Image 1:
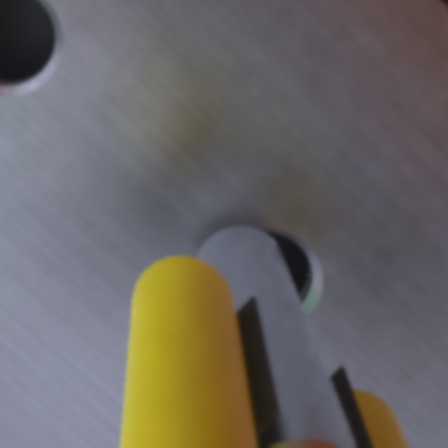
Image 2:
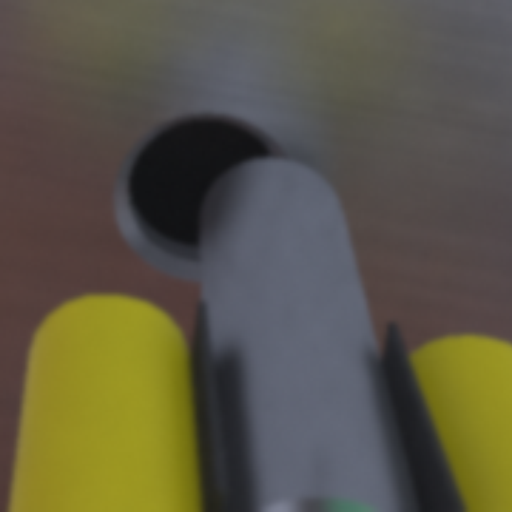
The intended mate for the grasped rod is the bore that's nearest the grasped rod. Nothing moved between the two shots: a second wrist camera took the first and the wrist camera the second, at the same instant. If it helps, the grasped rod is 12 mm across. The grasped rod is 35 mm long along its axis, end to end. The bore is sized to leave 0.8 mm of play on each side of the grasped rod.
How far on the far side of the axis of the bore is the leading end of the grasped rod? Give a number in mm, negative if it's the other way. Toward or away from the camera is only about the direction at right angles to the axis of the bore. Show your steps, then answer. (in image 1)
Image 1: leading end at [238, 263], bore at [265, 282]
Image 2: leading end at [270, 218], bore at [206, 198]
Let g be the gap along the axis, d the offset away from image 1's camera, and s the offset to the right in image 1
s ≈ -3.1 mm
In image 1 it looks -3.0 mm out along the axis: 0.56 g + 0.83 d + 0.02 s = -3.0
In image 2 it looks 2.1 mm out along the axis: 0.52 g - 0.67 d + 0.53 s = 2.1
Solving: g = 1.4 mm, d = -4.5 mm
=> -4.5

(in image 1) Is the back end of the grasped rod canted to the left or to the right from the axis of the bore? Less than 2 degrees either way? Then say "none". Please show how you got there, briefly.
Leading end at [238, 263]
20 mm back along its center line: [267, 373]
If it were straight, that would be at [258, 371]
The difference has a component of 8.9 px to the right
At about 9.46 px/mm, that's 8.9 / 9.46 = 0.9 mm
Its back end leans asin(0.9 / 20) = 3° that way, so its leading end points to the left
=> right
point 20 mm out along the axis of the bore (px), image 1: [292, 391]
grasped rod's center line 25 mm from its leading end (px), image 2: [303, 455]
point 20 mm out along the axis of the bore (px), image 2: [228, 362]
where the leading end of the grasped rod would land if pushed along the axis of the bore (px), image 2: [268, 208]
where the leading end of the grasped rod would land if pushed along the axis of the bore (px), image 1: [237, 257]

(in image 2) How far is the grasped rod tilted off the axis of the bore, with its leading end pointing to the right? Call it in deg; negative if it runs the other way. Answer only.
3

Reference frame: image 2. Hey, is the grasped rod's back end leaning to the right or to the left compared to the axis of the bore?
left
